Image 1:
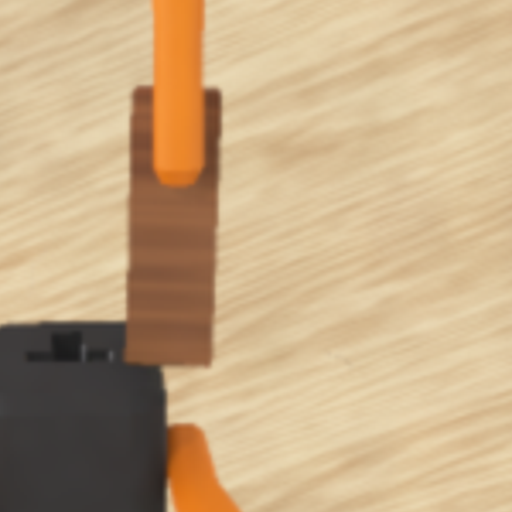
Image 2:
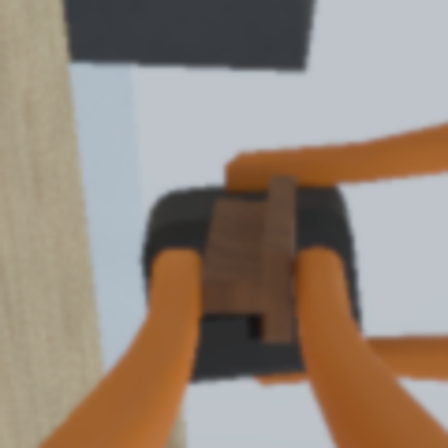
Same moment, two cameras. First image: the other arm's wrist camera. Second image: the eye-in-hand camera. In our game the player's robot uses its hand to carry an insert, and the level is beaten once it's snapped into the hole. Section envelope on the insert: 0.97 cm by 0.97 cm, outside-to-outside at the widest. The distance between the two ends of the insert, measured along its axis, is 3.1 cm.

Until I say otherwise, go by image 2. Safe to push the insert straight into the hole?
No. Swing the insert's back end 3 degrees to the right, pivoting on its leading end. Roll it 6 degrees anticlockwise, as seen from its back end. Shift the insert 3.1 mm to the left and 12.1 mm away from the viewer. Then guide it straight in.

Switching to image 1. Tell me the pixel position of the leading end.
(169, 354)

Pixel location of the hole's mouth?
(67, 346)

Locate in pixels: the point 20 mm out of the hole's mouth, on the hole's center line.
(63, 181)

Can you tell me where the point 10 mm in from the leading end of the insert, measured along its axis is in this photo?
(172, 270)

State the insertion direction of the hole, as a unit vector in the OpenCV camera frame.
[0.02, 0.95, 0.30]

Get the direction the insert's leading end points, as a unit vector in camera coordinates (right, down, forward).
[-0.01, 0.96, 0.26]

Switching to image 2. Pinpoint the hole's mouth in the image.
(232, 304)

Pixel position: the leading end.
(256, 213)

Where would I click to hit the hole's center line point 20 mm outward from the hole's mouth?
(230, 369)

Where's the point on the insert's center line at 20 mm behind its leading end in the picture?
(249, 264)

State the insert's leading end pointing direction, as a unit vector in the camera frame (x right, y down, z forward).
[0.03, -0.20, 0.98]

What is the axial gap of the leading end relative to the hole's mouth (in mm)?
0.4

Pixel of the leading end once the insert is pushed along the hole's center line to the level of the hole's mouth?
(256, 212)

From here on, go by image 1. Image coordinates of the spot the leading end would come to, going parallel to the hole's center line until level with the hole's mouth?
(169, 357)
